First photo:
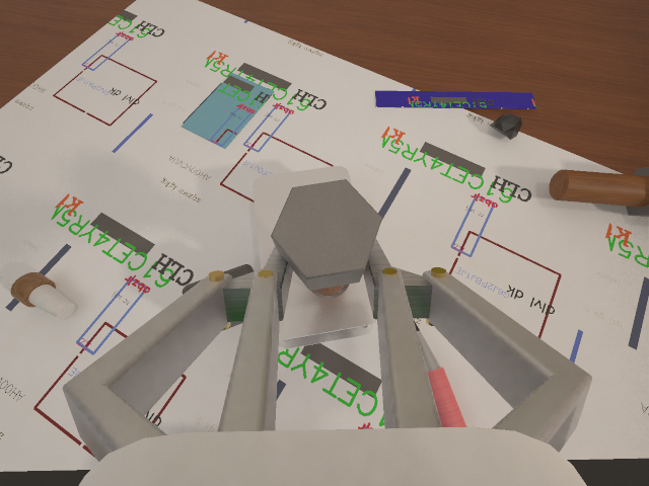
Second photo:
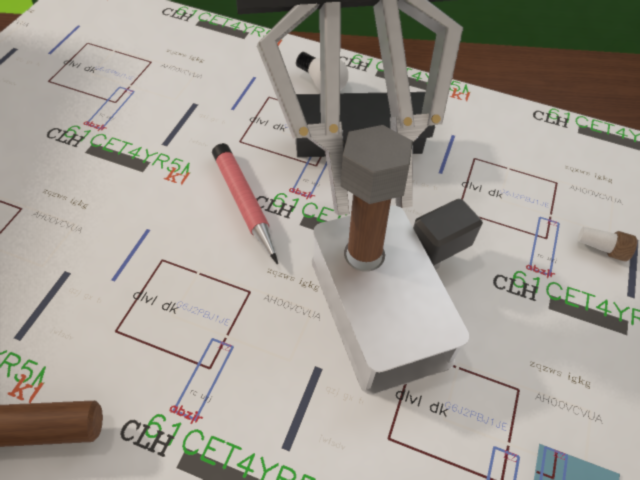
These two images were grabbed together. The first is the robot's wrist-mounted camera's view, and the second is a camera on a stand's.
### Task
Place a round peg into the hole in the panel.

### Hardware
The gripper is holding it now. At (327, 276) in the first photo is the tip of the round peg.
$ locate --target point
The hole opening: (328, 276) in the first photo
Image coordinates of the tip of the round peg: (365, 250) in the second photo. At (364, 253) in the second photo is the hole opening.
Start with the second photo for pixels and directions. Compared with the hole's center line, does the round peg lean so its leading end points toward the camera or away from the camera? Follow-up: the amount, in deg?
Toward, 6°
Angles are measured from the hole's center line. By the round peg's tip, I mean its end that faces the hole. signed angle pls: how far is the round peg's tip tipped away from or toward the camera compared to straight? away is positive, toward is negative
-6°
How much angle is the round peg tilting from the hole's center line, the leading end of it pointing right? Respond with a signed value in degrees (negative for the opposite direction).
2
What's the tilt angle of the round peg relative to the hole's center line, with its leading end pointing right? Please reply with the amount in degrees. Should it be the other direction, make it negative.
2
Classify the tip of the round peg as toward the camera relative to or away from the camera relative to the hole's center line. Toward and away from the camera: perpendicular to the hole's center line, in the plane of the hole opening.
Away
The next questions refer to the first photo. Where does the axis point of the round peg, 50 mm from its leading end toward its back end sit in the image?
(327, 250)
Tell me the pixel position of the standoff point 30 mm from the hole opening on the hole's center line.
(327, 255)
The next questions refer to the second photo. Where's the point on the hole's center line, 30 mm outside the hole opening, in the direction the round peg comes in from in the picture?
(370, 223)
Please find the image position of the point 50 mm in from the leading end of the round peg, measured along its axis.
(373, 188)
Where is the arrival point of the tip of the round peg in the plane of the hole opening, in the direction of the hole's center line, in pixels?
(364, 252)
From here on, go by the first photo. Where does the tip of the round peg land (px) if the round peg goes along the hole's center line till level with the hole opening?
(327, 277)
